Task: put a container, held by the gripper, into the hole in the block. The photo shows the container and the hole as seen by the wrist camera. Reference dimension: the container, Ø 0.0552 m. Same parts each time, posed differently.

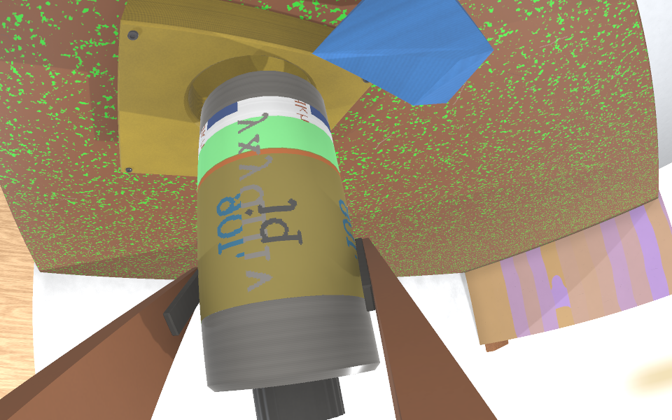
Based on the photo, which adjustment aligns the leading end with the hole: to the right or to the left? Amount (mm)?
5 mm left
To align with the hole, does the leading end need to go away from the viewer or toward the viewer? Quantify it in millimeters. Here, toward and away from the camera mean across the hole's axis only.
3 mm away
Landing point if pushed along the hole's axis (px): x=262, y=98

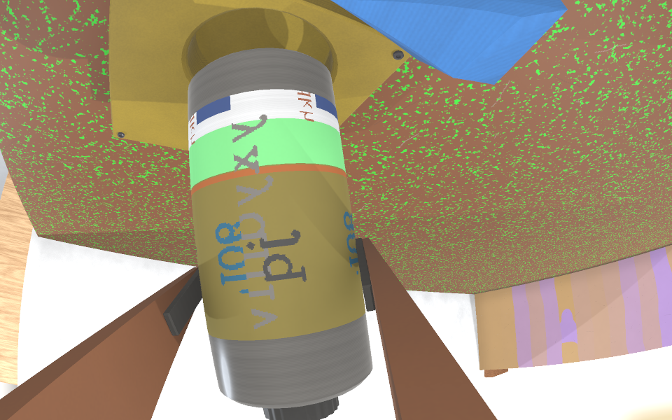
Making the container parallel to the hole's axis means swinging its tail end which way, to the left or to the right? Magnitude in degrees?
10 degrees left
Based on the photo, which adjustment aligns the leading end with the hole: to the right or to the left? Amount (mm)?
1 mm left
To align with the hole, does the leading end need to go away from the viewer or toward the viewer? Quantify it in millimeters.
1 mm toward
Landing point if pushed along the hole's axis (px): x=261, y=70

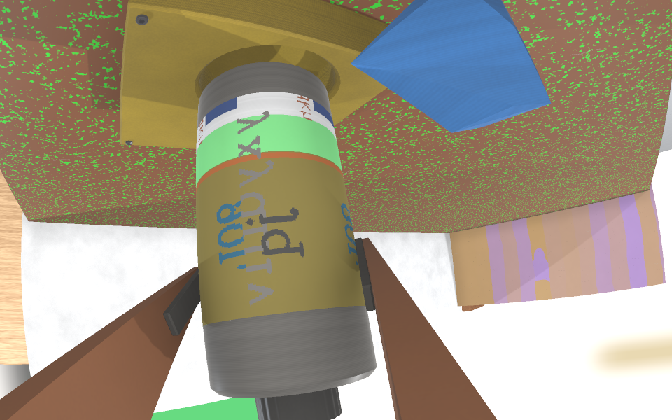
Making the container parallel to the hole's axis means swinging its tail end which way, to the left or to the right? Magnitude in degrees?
2 degrees left
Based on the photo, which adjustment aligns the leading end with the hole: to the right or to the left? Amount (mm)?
2 mm right
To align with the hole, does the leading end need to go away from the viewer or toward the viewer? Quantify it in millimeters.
2 mm toward
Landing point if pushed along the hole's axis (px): x=263, y=91

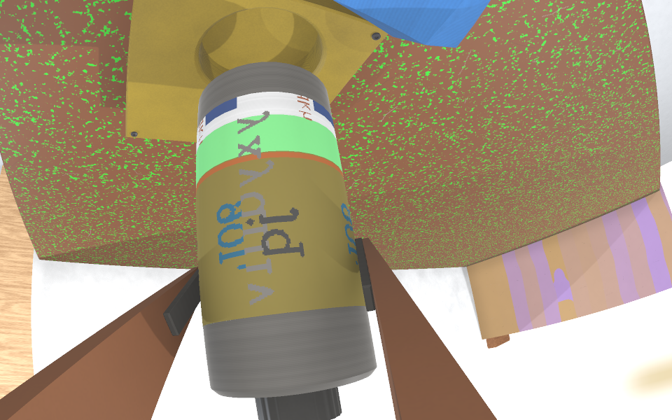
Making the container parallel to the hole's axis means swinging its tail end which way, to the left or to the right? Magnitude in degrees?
0 degrees
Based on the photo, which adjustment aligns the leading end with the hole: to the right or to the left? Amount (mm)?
0 mm
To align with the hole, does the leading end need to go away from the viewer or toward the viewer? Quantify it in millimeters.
0 mm
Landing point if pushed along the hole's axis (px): x=260, y=59

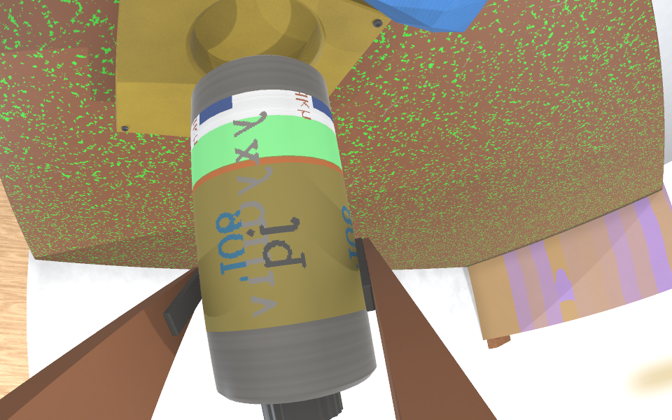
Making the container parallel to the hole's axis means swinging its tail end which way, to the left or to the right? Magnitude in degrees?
1 degree left
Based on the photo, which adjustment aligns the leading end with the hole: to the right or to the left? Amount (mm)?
0 mm
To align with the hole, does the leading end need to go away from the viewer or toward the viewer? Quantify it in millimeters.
3 mm toward
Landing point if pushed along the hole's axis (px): x=257, y=51
